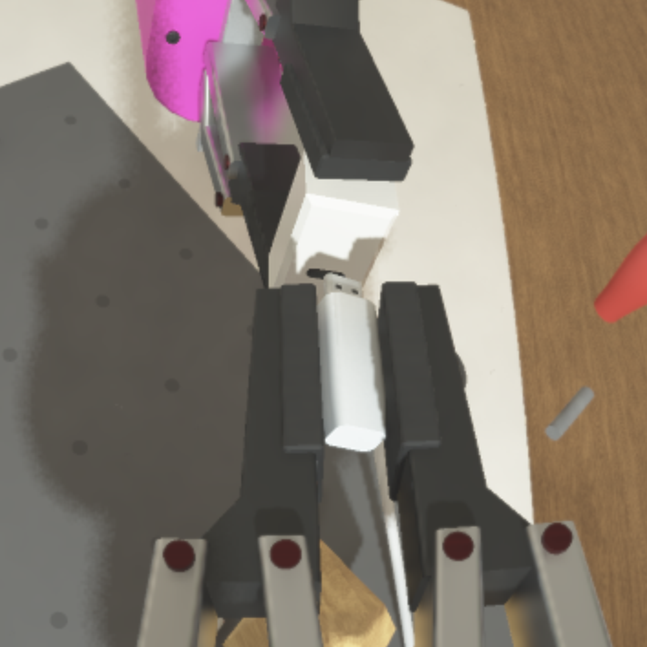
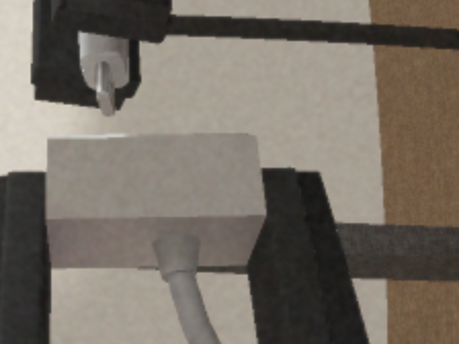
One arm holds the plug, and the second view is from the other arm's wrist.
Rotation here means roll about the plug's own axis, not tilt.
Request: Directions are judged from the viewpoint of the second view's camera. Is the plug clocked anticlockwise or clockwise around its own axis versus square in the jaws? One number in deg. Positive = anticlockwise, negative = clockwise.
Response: 25
